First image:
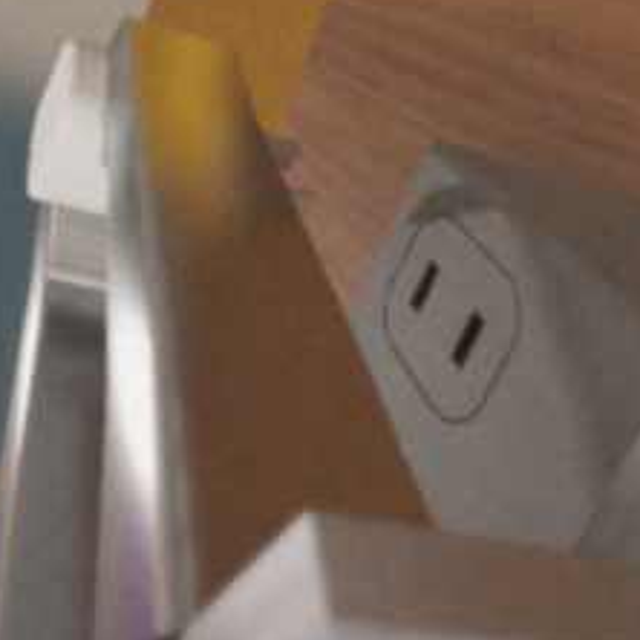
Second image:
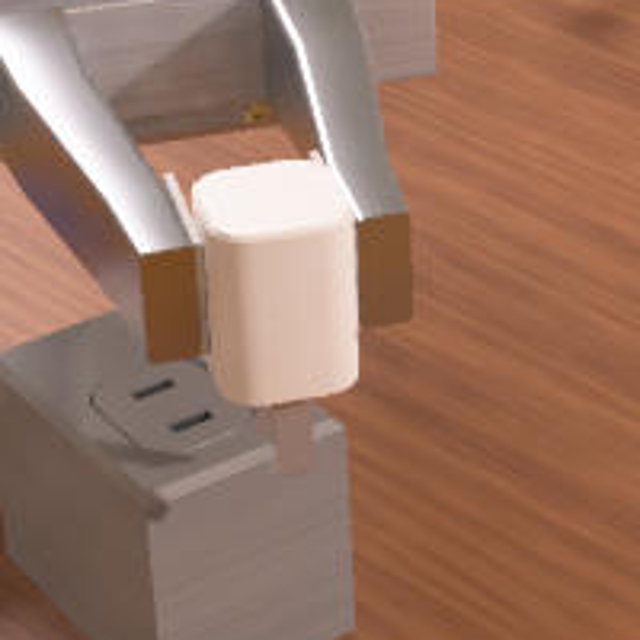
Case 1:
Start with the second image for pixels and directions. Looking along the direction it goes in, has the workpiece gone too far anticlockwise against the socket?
No
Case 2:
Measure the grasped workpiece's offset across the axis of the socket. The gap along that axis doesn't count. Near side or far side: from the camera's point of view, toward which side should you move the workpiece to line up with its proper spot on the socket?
Far side
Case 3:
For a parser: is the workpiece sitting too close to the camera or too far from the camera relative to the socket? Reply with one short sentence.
It is too close to the camera.
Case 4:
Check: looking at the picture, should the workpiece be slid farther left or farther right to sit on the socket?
Farther left
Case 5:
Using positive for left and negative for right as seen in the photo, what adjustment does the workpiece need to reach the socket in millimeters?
+18 mm
